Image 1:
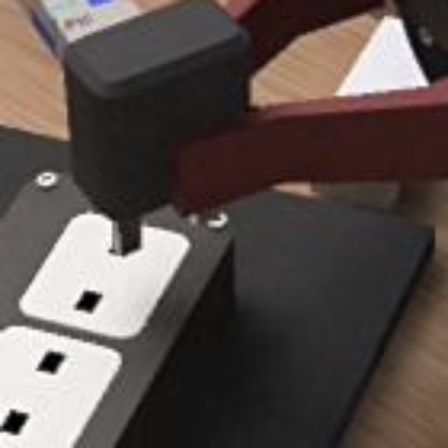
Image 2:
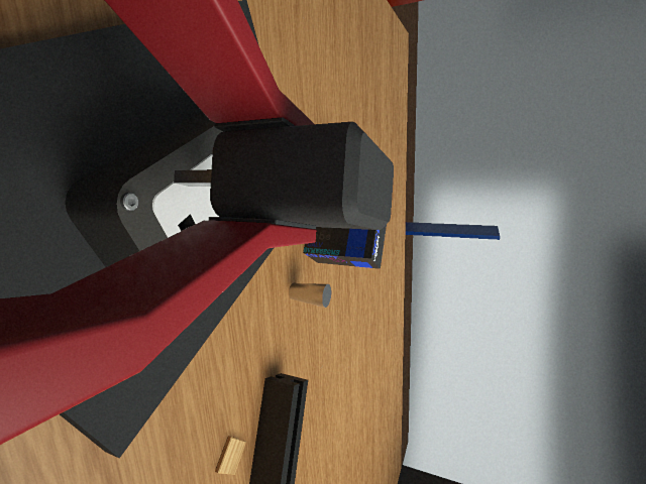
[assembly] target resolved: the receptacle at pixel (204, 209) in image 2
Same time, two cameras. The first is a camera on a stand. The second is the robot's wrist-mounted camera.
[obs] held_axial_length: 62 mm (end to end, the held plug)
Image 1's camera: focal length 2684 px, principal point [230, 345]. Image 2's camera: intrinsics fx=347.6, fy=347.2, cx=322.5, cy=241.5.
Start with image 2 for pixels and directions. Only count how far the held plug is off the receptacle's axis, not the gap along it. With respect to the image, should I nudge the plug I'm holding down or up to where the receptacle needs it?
down
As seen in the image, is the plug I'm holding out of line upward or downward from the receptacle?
upward
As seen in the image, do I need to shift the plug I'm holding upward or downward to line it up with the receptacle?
downward
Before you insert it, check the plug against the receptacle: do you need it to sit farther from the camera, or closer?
Farther
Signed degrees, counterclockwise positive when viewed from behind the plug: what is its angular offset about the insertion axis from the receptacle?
-38.3
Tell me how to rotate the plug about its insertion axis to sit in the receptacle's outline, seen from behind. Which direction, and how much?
Counterclockwise, 38.3 degrees
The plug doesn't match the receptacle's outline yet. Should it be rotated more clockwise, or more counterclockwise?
It should be rotated more counterclockwise.
